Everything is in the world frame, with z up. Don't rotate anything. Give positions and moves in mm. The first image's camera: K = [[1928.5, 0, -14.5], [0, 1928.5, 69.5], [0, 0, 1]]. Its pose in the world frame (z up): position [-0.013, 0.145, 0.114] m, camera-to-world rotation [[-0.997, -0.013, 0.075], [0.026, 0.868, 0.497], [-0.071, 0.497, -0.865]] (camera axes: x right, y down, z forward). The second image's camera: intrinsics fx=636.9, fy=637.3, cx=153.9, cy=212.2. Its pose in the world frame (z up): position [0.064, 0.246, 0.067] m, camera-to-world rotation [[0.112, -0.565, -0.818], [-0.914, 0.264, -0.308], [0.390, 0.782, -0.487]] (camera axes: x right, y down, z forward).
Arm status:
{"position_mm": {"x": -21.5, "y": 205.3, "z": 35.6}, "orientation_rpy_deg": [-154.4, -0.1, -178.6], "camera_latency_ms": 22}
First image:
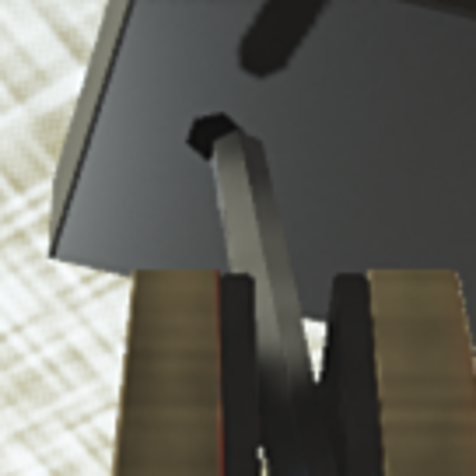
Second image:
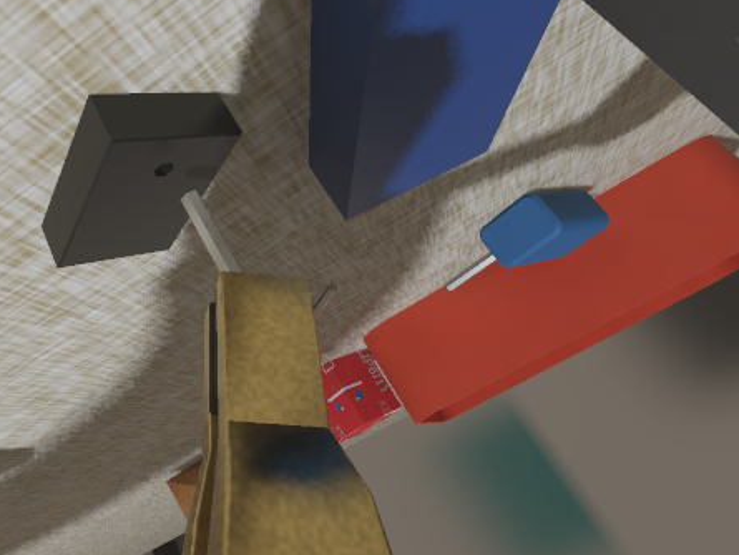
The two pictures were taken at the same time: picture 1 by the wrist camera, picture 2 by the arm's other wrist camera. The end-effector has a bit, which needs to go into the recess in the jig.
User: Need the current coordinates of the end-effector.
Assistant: {"x": -21.5, "y": 205.3, "z": 35.6}
